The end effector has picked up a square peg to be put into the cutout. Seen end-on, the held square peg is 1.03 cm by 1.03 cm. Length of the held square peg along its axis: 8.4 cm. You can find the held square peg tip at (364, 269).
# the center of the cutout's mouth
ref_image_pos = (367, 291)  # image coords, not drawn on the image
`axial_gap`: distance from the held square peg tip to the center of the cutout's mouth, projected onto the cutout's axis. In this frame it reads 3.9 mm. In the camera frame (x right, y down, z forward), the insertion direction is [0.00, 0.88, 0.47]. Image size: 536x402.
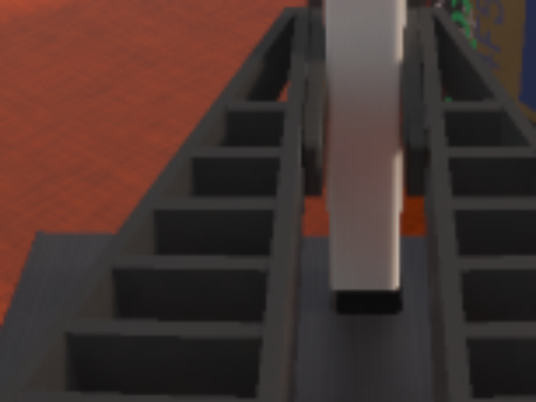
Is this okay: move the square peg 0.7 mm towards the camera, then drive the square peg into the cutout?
Yes. It's already straight, so go ahead.
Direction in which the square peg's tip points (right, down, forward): [0.00, 0.88, 0.47]
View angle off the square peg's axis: 52°
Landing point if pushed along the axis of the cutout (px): (364, 288)
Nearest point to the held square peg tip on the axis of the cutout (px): (367, 272)
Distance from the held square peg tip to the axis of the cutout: 0.8 mm
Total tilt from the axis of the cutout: 0°
